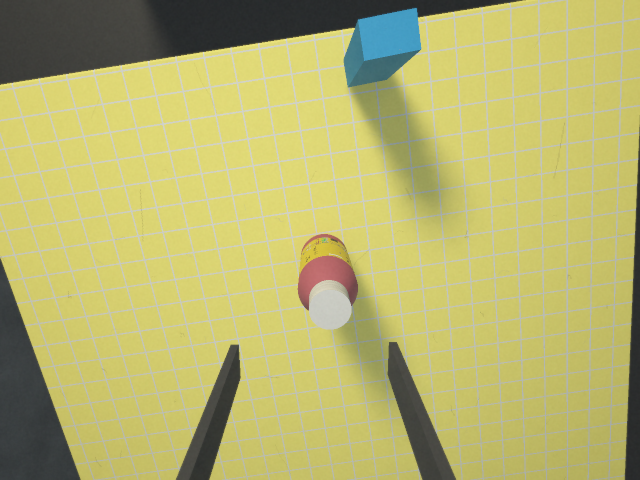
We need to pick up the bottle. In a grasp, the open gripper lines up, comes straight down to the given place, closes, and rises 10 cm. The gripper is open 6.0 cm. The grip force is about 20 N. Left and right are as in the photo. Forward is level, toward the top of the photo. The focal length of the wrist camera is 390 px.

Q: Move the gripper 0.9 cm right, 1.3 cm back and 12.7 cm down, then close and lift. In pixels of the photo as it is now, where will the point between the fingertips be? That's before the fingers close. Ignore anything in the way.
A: (325, 281)

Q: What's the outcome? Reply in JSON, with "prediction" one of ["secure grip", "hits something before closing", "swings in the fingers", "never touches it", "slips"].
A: {"prediction": "secure grip"}

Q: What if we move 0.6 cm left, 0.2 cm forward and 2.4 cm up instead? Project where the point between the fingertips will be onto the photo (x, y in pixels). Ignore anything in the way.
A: (297, 391)

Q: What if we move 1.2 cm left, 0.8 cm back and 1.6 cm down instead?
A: (287, 355)

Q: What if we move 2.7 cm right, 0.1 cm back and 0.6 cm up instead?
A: (383, 369)

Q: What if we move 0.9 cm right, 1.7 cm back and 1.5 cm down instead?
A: (333, 374)

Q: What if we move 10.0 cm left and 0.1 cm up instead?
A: (63, 362)

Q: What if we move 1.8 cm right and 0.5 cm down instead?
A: (357, 351)

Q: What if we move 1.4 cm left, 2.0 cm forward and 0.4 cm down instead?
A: (278, 308)

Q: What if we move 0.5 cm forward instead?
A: (314, 348)
